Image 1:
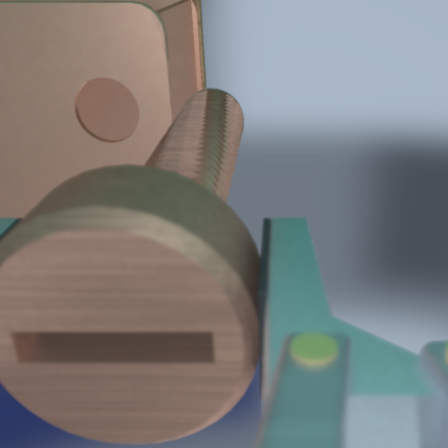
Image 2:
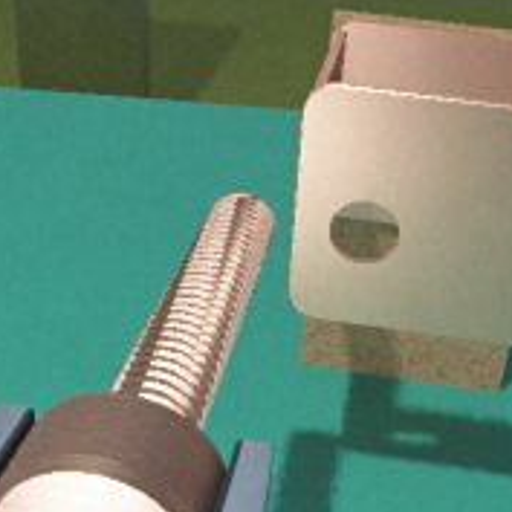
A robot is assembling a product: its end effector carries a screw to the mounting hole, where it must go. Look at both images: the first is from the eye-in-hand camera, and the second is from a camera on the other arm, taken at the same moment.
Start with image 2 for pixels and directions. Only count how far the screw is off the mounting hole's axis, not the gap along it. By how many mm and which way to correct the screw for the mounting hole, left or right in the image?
34.7 mm right
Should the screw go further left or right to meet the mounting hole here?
right
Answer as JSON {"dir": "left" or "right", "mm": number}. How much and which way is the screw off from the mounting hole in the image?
{"dir": "left", "mm": 34.7}
